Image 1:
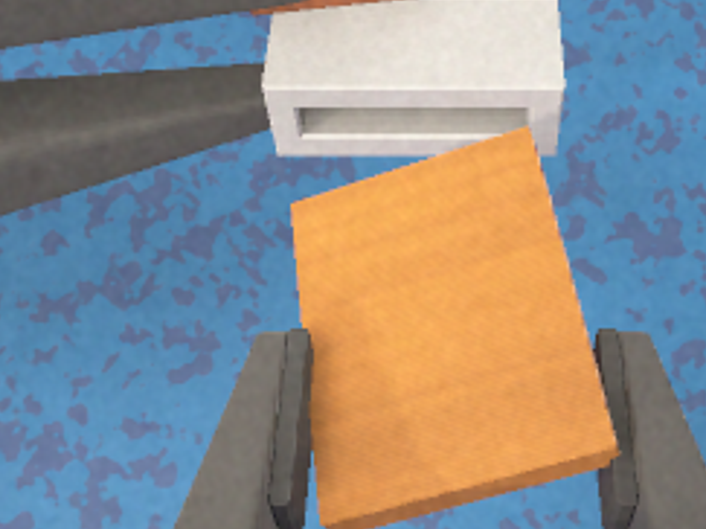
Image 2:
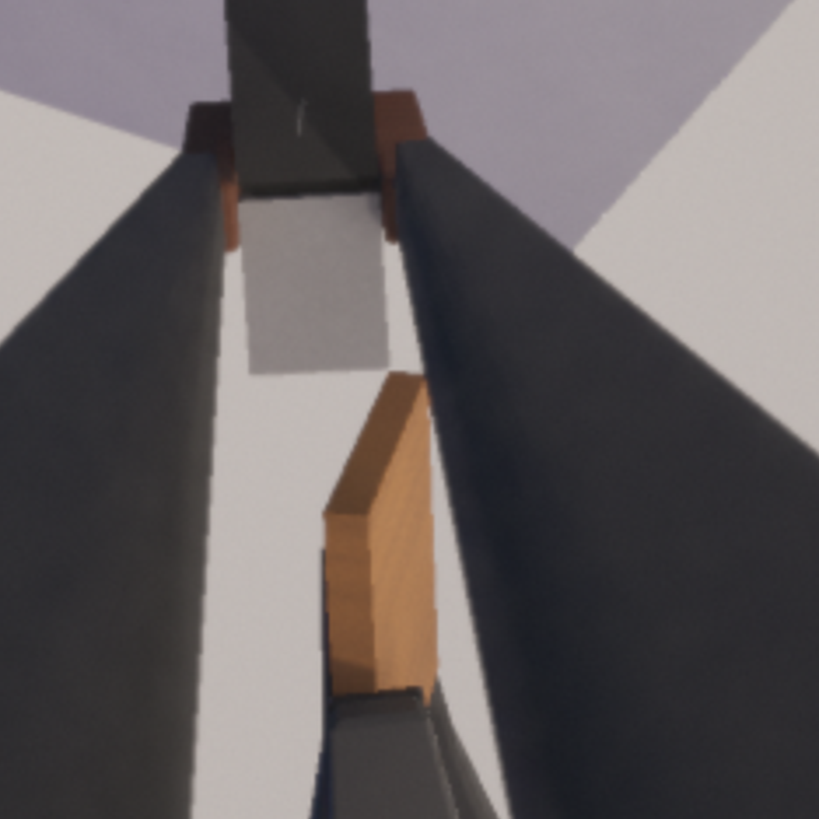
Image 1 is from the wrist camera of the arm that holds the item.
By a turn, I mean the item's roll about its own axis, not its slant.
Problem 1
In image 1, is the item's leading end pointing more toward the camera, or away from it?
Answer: away
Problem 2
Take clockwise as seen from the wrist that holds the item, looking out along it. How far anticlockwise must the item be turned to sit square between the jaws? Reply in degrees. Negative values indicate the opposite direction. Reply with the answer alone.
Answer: -17
